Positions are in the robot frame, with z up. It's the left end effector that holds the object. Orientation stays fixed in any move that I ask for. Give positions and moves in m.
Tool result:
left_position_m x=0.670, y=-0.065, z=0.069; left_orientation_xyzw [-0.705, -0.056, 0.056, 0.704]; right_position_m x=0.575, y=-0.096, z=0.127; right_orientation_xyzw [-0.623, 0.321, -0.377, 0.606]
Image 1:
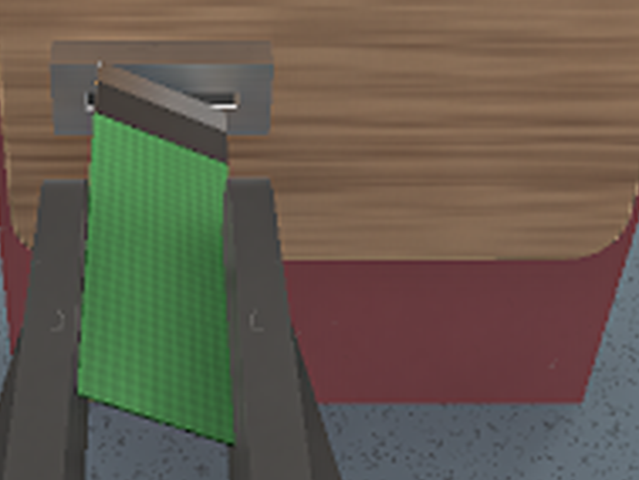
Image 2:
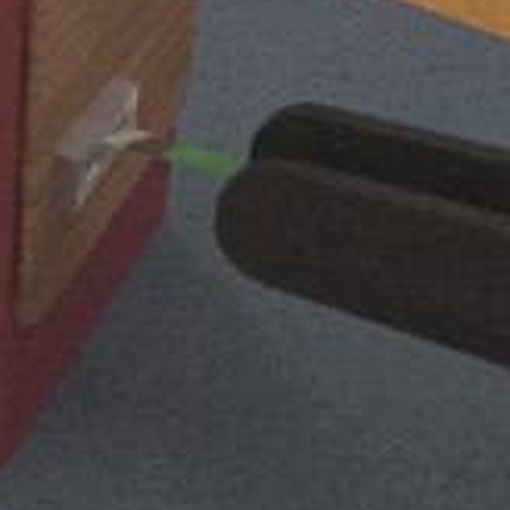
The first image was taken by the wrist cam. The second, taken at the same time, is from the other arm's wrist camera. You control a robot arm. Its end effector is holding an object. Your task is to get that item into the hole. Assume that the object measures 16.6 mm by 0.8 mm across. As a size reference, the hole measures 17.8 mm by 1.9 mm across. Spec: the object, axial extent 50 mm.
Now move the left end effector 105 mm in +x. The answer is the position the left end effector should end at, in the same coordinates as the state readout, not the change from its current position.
x=0.775, y=-0.065, z=0.069
